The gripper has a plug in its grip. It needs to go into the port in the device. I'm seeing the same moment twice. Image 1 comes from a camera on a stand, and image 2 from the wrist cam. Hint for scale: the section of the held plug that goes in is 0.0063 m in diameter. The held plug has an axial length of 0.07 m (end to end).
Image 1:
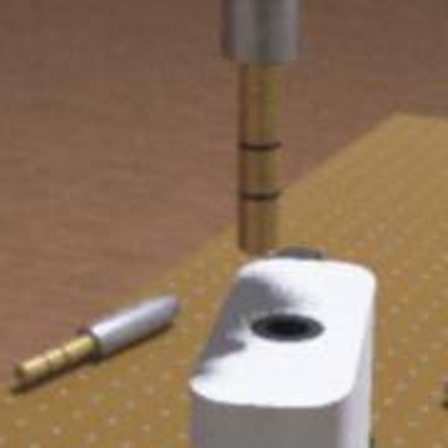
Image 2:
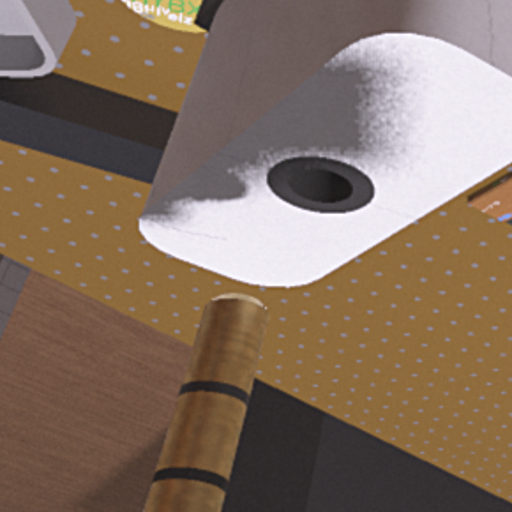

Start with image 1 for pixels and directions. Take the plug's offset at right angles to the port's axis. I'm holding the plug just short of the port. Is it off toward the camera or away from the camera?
It's off toward the camera.
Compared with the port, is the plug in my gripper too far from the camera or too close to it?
It's too close to the camera.
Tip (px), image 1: (258, 251)
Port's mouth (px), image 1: (287, 328)
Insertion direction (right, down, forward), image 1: [-0.03, 0.93, 0.37]
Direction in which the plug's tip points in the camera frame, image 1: [-0.03, 0.93, 0.37]
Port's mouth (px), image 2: (321, 186)
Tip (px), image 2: (239, 303)
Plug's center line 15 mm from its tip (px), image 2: (196, 460)
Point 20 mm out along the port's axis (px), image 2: (279, 365)
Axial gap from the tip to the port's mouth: 13.8 mm
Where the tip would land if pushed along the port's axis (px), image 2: (272, 184)
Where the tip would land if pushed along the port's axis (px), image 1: (258, 336)
